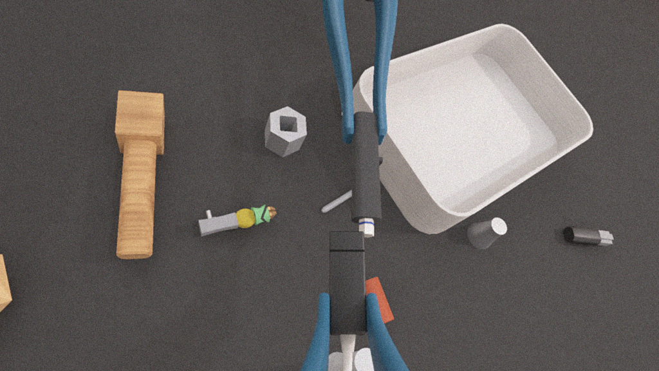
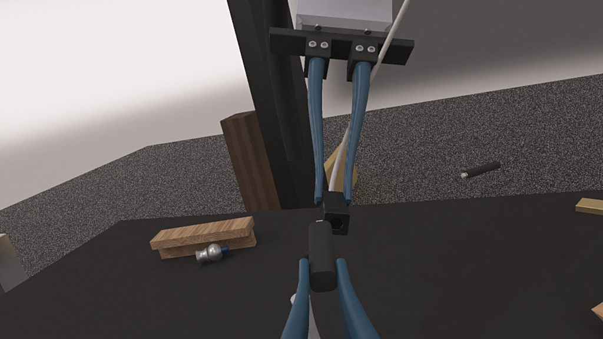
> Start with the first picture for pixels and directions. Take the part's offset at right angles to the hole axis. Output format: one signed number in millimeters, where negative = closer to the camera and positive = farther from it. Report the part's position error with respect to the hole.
2

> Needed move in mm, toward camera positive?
2 mm

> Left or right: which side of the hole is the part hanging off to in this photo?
right

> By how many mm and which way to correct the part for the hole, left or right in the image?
8 mm left
